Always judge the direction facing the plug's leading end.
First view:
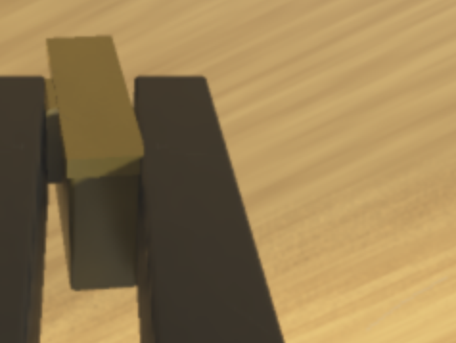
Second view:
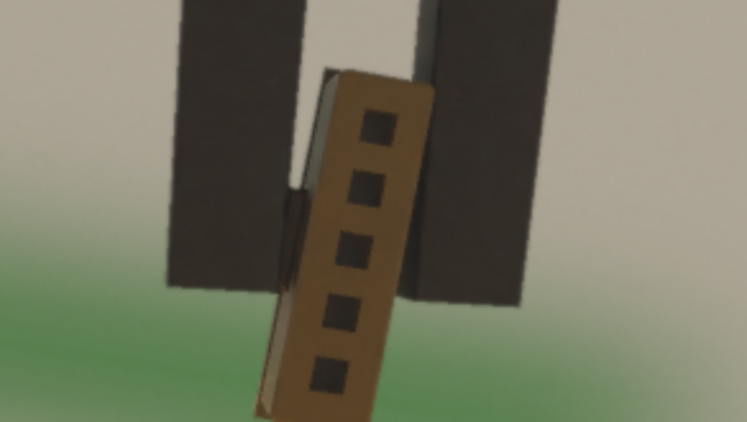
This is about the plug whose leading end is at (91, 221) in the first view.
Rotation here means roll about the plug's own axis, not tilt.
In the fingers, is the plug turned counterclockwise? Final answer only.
no

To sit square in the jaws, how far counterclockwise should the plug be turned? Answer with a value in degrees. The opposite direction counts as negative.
6.1
